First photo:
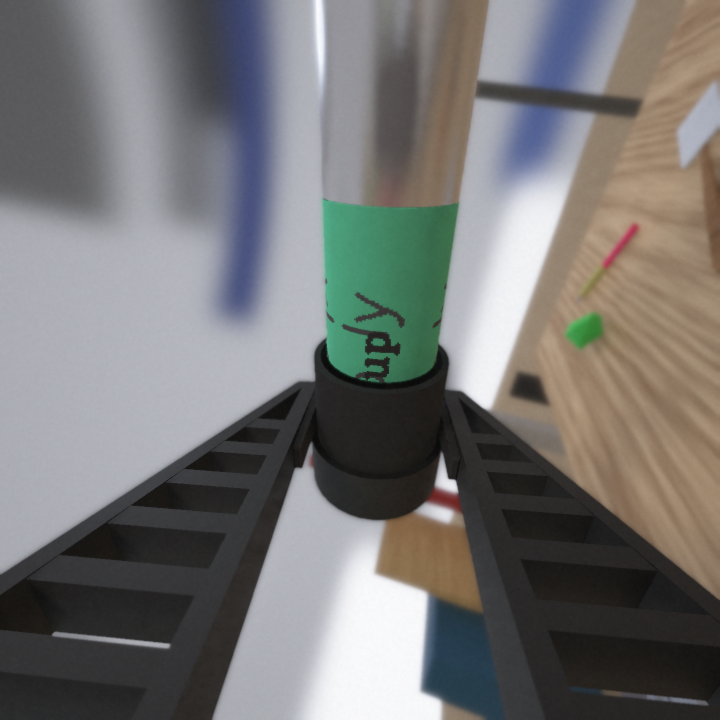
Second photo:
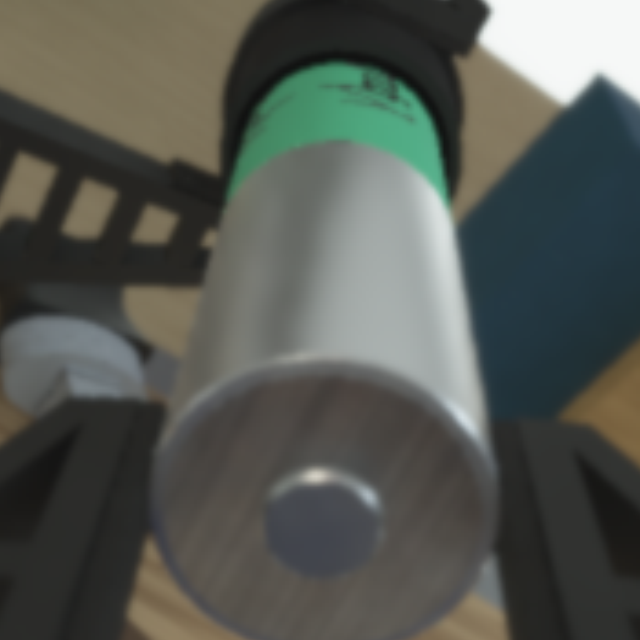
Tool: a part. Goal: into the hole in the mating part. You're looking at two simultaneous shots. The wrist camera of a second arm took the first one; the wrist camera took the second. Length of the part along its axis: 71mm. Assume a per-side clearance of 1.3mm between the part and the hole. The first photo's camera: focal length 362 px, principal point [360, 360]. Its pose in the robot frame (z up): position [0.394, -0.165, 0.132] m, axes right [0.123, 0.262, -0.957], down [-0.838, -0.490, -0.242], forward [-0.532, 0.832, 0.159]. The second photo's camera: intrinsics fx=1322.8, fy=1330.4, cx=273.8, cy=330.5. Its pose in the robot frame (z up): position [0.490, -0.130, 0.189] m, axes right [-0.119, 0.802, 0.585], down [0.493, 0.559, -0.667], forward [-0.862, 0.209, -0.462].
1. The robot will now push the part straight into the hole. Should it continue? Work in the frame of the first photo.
Yes. It's lined up and straight, so push it straight in.
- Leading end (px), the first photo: [381, 353]
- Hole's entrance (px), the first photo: [381, 353]
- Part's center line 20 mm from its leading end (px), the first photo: [387, 248]
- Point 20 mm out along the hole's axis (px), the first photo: [387, 249]
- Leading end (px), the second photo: [339, 161]
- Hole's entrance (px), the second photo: [340, 160]
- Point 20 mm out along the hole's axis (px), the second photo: [337, 225]
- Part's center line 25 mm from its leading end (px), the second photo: [335, 244]
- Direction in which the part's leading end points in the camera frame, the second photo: [0.06, -0.42, 0.91]
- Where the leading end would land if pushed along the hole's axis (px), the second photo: [339, 160]
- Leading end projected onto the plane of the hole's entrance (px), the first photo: [381, 354]

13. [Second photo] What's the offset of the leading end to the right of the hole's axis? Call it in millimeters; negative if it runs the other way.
0.0

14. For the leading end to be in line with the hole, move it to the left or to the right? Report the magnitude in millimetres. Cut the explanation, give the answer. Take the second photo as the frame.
0.0 mm
